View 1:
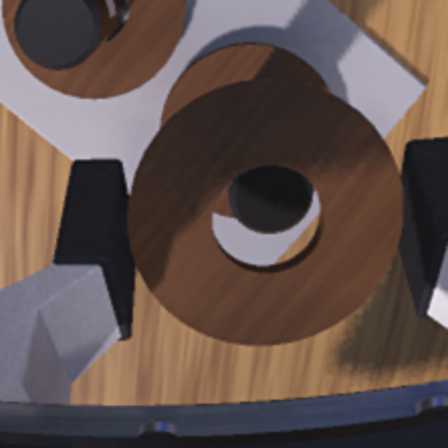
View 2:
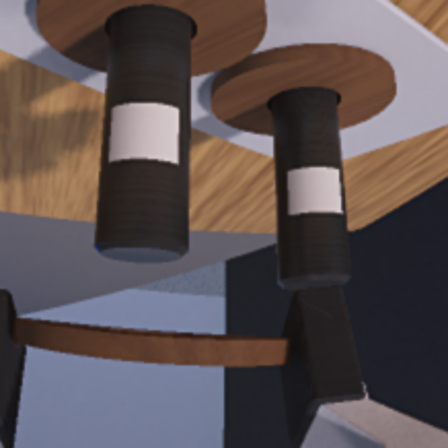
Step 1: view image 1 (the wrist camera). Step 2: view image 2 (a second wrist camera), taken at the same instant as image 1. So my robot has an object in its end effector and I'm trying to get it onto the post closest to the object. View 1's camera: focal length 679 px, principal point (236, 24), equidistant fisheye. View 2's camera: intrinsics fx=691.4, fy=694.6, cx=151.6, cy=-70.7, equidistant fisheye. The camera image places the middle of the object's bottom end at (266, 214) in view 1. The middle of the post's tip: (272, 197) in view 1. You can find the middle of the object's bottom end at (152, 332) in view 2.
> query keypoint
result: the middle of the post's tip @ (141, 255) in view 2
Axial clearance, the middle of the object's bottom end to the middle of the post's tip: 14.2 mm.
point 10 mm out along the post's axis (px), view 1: (278, 215)
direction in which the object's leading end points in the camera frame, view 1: [-0.10, 0.00, 0.99]
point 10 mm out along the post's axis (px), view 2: (138, 308)
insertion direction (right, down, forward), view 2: [0.04, -0.79, 0.62]
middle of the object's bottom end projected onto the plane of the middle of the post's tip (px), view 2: (155, 258)
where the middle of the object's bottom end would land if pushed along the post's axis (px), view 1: (258, 188)
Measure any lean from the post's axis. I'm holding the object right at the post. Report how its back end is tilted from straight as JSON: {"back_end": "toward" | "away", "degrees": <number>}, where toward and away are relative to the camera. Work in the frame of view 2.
{"back_end": "away", "degrees": 6}
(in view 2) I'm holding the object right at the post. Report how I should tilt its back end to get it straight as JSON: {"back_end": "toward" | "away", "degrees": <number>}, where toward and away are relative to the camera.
{"back_end": "toward", "degrees": 6}
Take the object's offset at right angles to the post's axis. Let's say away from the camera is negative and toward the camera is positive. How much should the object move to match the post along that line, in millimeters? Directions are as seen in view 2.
+2.3 mm
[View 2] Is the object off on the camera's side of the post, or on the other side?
the other side
